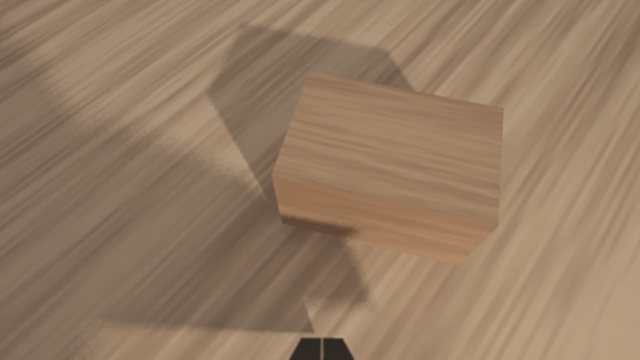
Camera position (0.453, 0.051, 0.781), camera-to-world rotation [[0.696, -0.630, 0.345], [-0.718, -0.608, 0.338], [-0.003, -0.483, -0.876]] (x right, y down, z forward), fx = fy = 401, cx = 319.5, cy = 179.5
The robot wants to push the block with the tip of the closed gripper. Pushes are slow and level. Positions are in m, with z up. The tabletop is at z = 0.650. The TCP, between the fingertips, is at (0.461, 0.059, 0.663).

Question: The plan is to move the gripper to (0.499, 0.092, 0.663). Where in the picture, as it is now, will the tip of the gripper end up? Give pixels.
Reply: (330, 190)

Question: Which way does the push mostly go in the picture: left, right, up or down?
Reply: up

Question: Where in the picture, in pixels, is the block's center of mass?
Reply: (384, 169)

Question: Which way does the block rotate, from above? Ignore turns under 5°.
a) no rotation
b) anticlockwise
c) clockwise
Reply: c
